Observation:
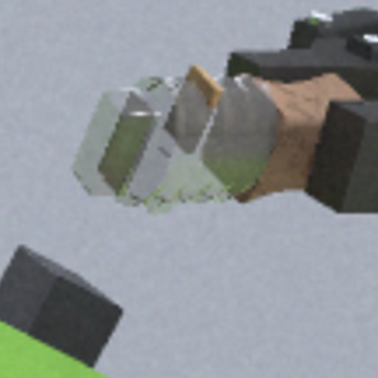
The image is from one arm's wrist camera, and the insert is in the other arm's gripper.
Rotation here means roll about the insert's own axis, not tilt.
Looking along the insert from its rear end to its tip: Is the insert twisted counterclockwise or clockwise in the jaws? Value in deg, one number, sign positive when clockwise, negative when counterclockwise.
-15
